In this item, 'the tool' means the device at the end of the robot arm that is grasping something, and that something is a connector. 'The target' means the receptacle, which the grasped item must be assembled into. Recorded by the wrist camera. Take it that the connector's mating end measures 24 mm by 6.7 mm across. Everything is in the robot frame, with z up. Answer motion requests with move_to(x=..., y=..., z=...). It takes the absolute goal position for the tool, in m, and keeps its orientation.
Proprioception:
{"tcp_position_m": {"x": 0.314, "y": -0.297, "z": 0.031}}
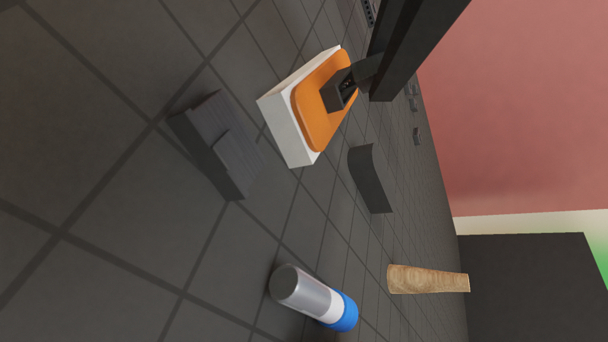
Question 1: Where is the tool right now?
{"x": 0.314, "y": -0.297, "z": 0.031}
